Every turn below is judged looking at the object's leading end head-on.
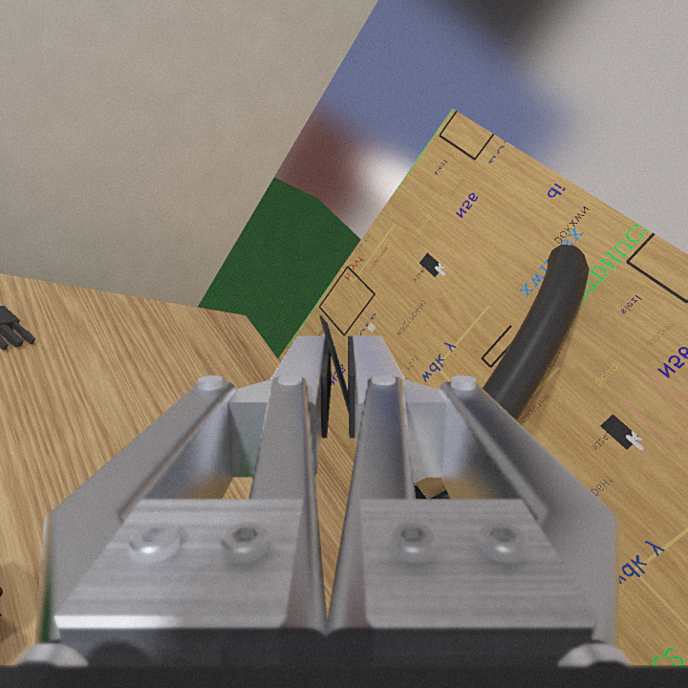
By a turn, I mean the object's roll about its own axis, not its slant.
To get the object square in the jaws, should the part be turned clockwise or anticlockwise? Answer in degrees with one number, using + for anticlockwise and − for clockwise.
17

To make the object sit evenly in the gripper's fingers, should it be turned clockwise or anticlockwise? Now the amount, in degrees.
17° anticlockwise
